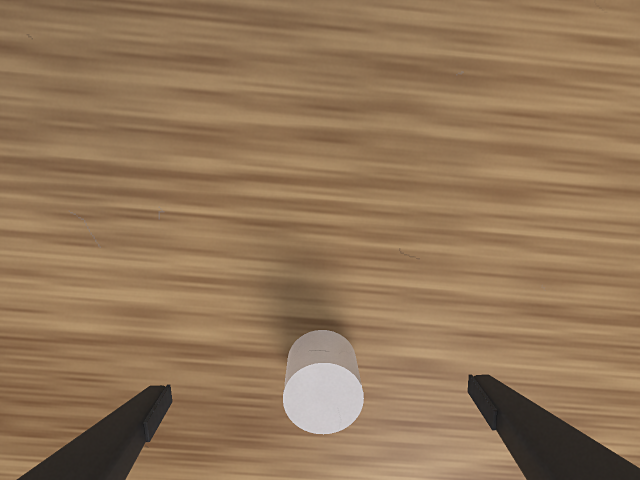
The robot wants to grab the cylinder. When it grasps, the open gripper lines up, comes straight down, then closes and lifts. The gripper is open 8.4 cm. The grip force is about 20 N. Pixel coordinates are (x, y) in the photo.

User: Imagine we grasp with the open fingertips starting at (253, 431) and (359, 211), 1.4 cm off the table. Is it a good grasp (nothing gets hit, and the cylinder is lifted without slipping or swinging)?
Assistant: No
